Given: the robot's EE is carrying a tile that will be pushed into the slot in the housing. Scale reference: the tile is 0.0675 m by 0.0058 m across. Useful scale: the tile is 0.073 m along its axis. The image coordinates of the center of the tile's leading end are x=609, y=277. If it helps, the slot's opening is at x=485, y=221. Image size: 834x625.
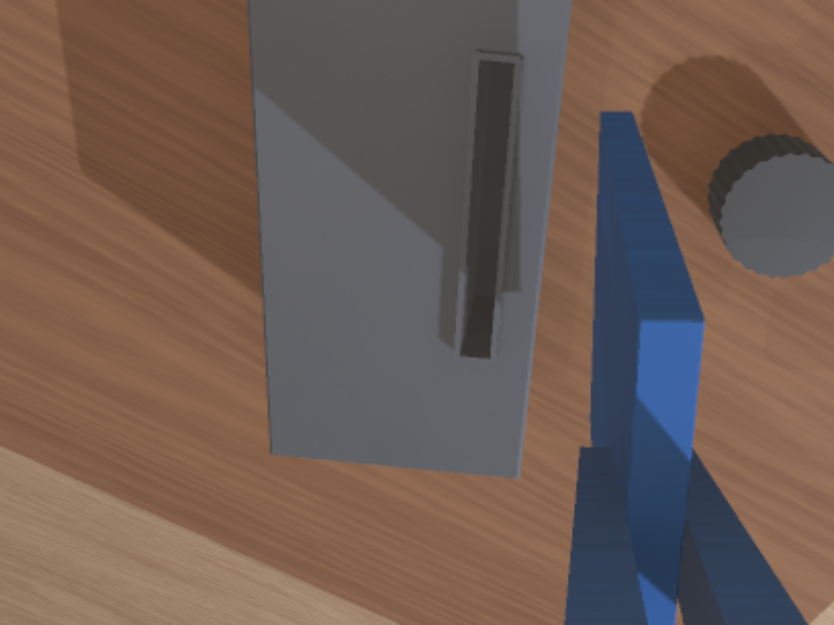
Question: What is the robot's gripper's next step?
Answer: Turn the tile 5 degrees clockwise, as seen from its rear end. Move the tile 26.1 mm to the left and 4.5 mm toward the viewer. Then push it straight in.
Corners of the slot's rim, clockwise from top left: x=479, y=59, x=514, y=63, x=489, y=359, x=459, y=356
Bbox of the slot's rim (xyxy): [459, 59, 514, 359]
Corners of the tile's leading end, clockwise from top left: x=600, y=111, x=632, y=111, x=617, y=418, x=590, y=417
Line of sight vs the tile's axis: 28 degrees
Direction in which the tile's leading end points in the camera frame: [0.03, -0.37, 0.93]
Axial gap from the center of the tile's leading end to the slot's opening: 14.0 mm
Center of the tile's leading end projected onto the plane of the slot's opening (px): x=605, y=247
